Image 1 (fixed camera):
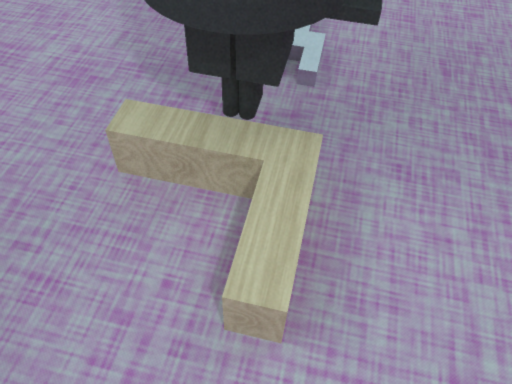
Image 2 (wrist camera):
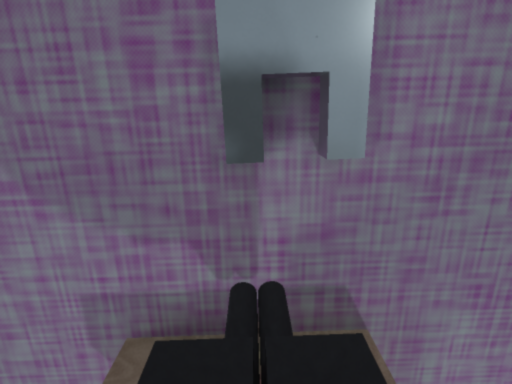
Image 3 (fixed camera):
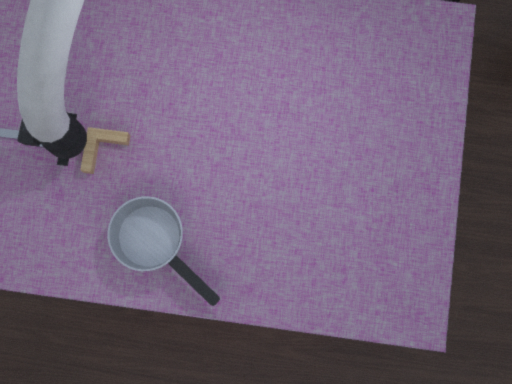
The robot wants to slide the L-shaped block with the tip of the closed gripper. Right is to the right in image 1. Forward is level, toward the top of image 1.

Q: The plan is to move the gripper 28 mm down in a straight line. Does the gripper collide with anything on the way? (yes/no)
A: yes
